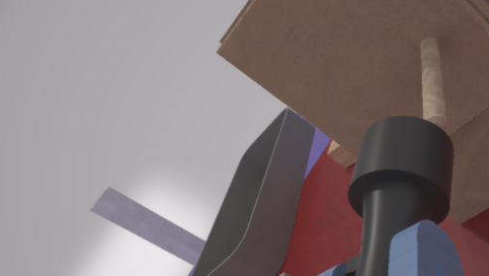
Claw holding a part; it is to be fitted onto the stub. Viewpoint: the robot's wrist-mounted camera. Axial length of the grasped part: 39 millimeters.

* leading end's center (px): (406, 149)
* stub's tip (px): (435, 128)
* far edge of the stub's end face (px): (435, 133)
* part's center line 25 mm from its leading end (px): (386, 269)
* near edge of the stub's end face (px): (435, 123)
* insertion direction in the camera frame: [0.12, -0.67, 0.74]
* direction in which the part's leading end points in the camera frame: [0.22, -0.76, 0.61]
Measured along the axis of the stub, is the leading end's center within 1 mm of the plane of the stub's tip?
no
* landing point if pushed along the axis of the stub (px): (407, 79)
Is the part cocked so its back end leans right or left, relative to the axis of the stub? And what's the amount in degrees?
left, 7°
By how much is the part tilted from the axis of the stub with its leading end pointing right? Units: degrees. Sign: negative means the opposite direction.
+7
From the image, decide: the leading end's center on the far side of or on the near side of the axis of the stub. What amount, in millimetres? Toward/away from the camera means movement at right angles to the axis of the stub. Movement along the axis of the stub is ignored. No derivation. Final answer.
near side, 14 mm
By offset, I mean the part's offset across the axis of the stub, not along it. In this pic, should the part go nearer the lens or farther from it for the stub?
Farther
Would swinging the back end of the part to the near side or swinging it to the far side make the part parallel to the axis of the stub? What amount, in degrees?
near side, 8°
